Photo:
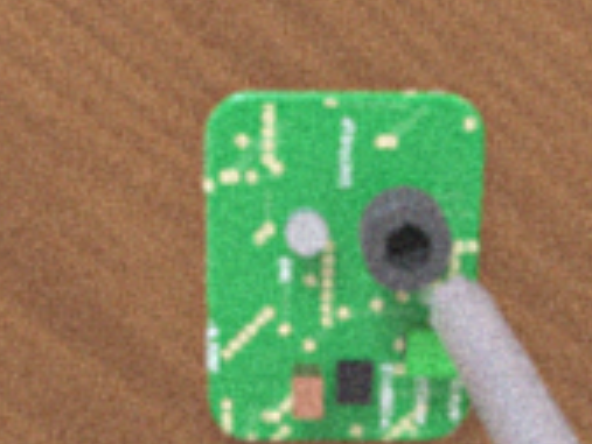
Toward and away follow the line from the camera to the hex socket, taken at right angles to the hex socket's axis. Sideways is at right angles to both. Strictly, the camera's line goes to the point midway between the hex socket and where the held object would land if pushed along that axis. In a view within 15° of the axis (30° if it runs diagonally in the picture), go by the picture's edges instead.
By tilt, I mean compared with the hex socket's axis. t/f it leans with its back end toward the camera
false
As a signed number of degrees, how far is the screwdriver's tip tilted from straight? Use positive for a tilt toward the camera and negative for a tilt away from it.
+4°
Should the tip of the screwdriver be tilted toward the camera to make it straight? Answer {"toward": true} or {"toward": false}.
{"toward": false}
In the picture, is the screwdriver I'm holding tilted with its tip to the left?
Yes
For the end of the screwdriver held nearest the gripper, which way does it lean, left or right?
right
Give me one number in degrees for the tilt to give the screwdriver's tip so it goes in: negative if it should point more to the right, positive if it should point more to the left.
-4°
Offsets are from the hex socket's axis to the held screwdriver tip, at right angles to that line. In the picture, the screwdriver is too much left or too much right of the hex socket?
Too much right
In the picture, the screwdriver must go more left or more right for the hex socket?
More left
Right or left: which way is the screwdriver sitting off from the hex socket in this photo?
right
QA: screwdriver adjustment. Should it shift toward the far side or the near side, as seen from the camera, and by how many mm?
Far side, 9.6 mm
